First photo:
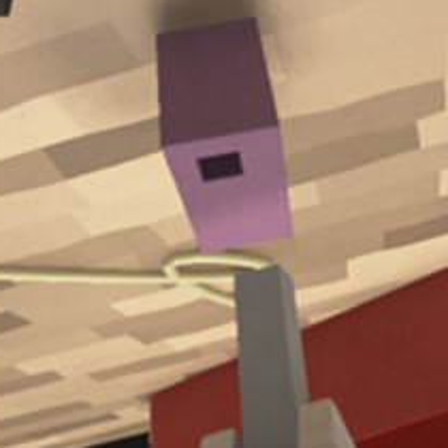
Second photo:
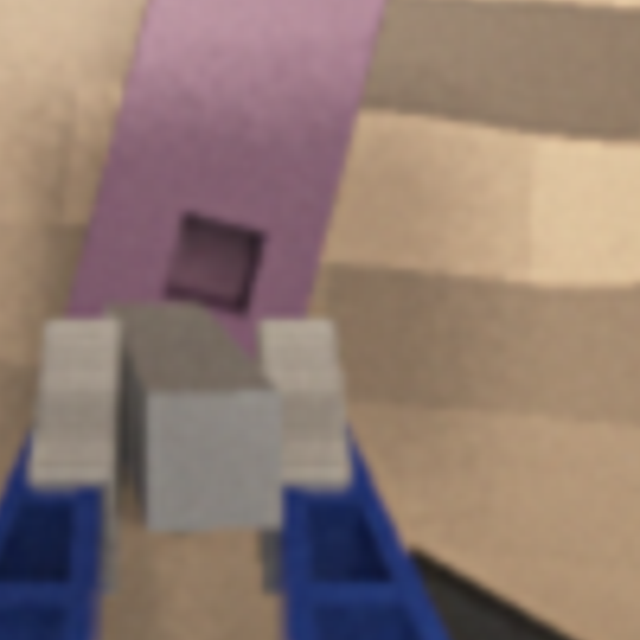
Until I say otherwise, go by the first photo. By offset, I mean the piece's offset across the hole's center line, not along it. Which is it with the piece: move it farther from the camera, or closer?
Move it farther from the camera, 6 mm.
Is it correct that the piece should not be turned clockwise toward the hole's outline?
No
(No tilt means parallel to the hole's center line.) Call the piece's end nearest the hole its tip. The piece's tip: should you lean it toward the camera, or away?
away
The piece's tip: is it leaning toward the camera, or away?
toward
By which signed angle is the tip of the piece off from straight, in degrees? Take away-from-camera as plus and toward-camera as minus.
-4°
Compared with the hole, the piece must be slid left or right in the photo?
Left
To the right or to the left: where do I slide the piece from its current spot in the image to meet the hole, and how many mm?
To the left, 6 mm
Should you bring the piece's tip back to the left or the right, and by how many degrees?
The left, 3°
